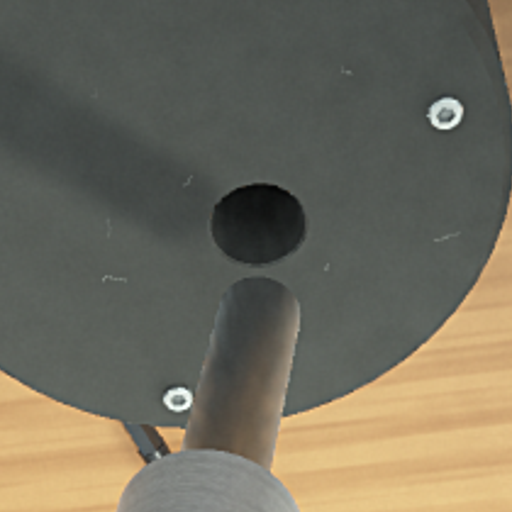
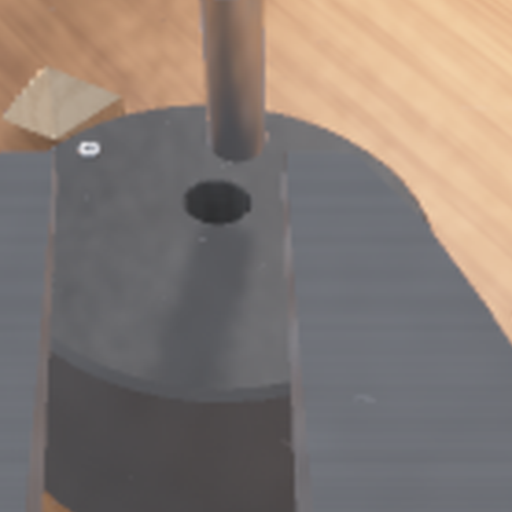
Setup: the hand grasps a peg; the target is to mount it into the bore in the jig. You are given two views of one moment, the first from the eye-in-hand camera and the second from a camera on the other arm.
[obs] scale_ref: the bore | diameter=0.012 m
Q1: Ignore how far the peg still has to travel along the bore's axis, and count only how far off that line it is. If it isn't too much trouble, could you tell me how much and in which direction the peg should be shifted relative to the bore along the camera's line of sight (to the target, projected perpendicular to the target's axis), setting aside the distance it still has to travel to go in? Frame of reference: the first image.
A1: 3.4 mm toward the camera
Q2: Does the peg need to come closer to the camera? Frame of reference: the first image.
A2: Yes.
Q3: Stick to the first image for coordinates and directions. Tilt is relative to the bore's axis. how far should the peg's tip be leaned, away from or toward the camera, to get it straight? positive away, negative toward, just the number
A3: -9°
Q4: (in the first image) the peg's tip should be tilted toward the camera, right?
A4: yes
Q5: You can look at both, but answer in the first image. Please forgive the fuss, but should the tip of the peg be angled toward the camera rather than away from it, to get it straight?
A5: Yes
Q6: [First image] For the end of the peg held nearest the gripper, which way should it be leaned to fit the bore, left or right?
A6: right
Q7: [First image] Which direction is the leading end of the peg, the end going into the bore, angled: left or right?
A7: right
